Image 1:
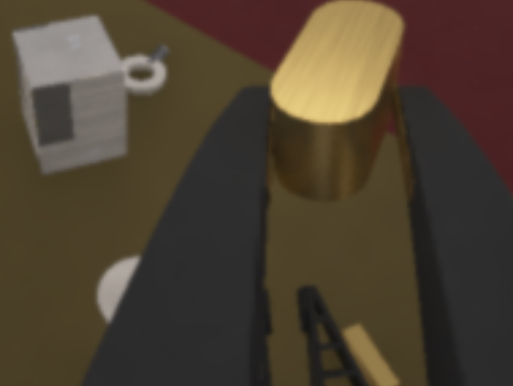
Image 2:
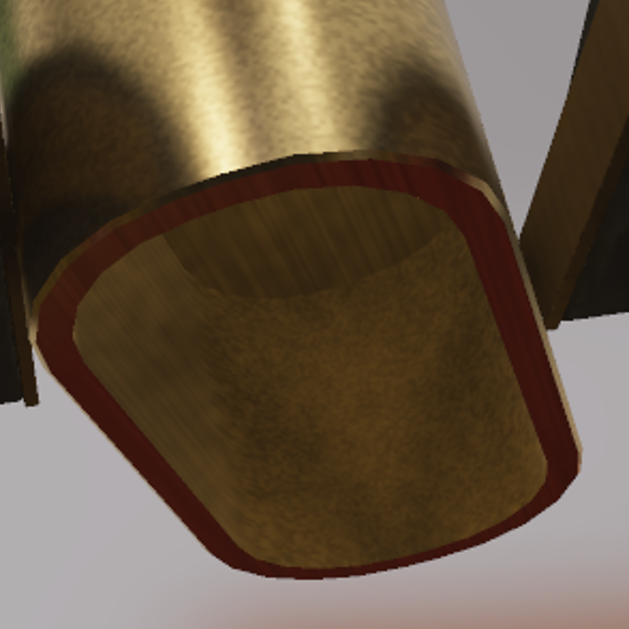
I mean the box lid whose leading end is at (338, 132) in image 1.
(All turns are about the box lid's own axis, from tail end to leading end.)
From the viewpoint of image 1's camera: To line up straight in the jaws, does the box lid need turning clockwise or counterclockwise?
Counterclockwise

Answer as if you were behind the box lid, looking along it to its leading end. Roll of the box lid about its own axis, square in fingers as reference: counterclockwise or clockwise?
Clockwise

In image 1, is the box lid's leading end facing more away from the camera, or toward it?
Away

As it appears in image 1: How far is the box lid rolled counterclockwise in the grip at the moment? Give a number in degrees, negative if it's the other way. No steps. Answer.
-19

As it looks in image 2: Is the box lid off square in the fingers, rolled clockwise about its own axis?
No
